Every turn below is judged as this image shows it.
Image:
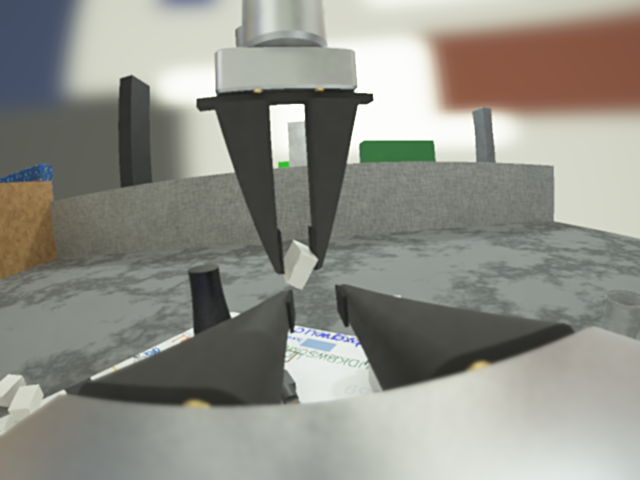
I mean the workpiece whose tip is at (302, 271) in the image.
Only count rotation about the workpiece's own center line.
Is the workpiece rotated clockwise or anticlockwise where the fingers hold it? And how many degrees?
clockwise, 32°
